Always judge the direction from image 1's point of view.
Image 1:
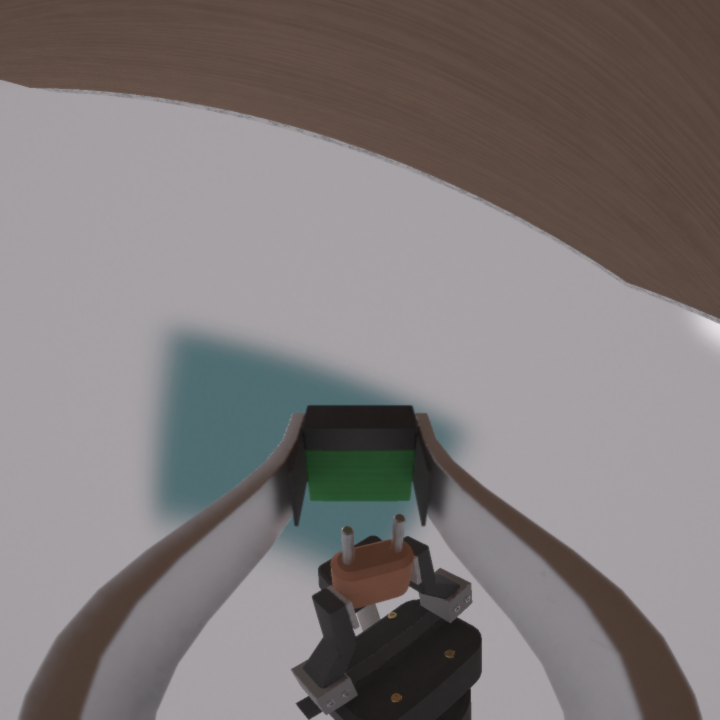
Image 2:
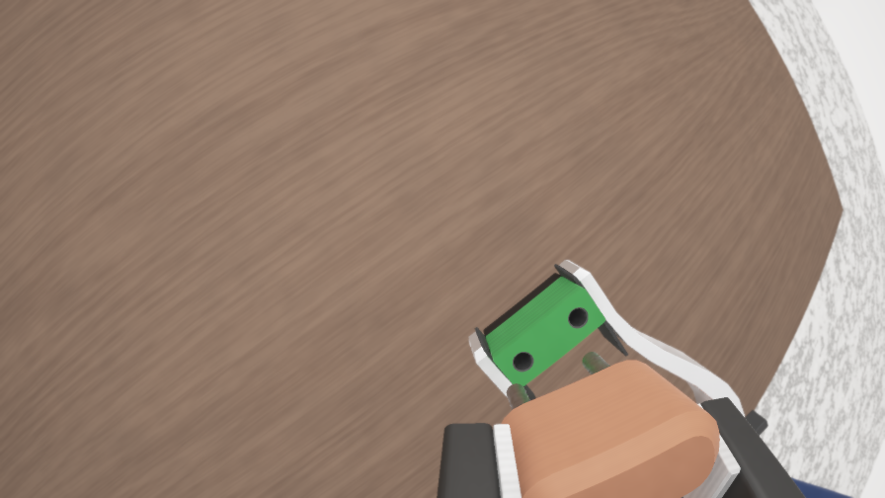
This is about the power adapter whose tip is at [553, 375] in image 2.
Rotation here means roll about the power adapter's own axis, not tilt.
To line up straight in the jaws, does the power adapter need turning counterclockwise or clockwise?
counterclockwise
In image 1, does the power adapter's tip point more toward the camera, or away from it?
toward
